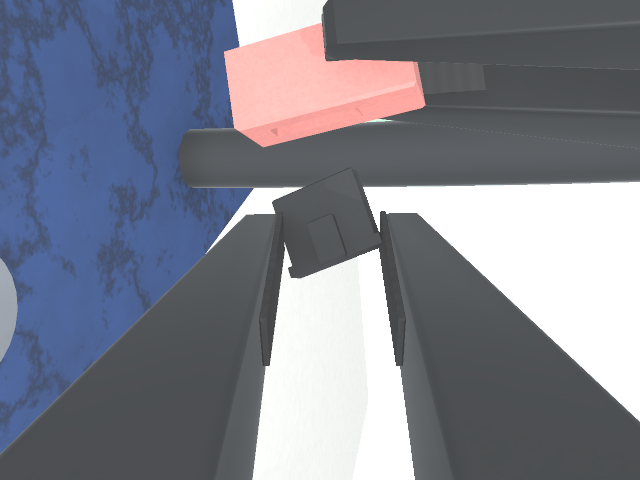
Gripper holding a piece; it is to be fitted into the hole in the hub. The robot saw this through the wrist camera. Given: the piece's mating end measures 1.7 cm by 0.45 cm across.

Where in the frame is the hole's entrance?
(316, 122)
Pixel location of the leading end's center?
(314, 186)
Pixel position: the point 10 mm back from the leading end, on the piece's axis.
(330, 234)
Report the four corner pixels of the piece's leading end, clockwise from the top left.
(270, 201), (350, 166), (357, 170), (280, 204)
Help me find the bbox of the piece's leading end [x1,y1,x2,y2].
[270, 166, 357, 204]
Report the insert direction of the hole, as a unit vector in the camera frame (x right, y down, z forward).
[-0.15, -0.98, 0.16]
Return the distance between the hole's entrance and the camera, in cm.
11.7 cm
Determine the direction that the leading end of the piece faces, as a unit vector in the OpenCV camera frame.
[-0.31, -0.93, 0.20]
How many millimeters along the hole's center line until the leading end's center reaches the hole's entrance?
11.7 mm
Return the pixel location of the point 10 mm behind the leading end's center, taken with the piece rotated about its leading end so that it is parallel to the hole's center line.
(322, 237)
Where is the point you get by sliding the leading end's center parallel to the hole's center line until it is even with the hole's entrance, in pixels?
(305, 127)
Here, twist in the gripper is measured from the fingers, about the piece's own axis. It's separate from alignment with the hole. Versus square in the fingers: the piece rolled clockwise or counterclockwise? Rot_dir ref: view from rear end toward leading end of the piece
counterclockwise
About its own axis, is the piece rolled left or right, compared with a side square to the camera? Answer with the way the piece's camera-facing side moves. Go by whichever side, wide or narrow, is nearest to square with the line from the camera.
left
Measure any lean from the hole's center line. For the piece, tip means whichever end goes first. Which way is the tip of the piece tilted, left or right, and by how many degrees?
Left, 10 degrees
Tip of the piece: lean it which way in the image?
Right
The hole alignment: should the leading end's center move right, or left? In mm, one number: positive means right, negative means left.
+2.3
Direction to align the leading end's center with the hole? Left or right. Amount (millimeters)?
2.3 mm right
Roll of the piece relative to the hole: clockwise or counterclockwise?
counterclockwise
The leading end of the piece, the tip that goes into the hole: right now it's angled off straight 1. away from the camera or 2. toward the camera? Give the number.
1
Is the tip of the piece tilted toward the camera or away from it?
away
